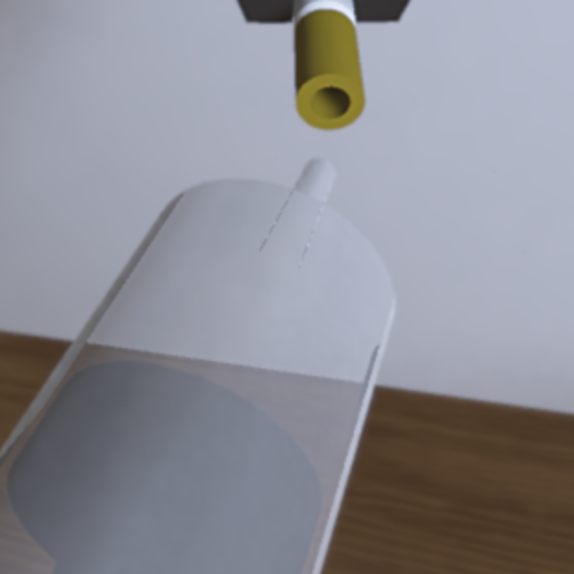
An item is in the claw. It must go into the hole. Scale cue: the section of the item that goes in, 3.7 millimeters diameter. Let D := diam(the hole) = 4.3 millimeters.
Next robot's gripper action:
Swing the item's rear end 18° right and 5° away from the camera, pivoting on its tip. Move the item 1.4 mm right and 0.7 mm away from the camera. Then slide it straight in.
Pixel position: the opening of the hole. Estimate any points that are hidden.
[330, 103]
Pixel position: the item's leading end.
[320, 170]
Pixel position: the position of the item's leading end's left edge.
[306, 169]
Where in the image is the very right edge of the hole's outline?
[350, 101]
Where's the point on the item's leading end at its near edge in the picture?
[320, 158]
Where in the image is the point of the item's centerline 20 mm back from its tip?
[249, 323]
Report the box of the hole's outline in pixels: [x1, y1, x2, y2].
[310, 86, 350, 118]
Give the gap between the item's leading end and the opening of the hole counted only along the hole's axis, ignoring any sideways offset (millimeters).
11.6
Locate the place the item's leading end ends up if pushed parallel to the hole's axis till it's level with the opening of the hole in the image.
[316, 98]
